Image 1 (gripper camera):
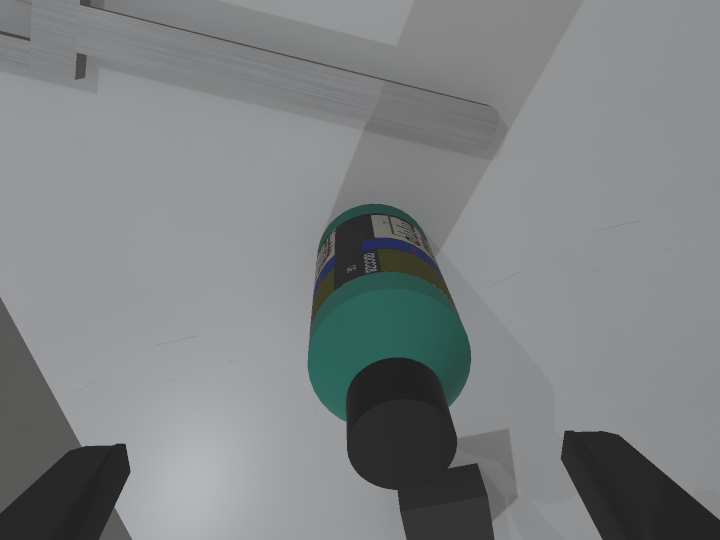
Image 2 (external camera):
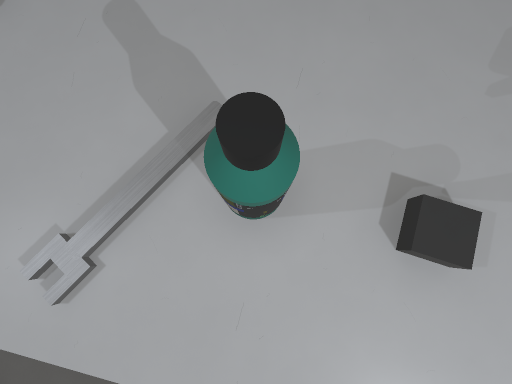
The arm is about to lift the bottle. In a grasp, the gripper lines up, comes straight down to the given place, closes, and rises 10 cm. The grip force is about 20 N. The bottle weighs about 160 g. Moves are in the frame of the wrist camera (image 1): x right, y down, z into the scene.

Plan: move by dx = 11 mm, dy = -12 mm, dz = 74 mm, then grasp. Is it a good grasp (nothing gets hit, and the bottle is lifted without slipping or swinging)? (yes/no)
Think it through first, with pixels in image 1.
Open fingertips: (273, 326) and (510, 320)
Their height above the table: 113 mm
Way in: clear.
Between the pads: nothing. They close 7 mm to the side of it.
Answer: no
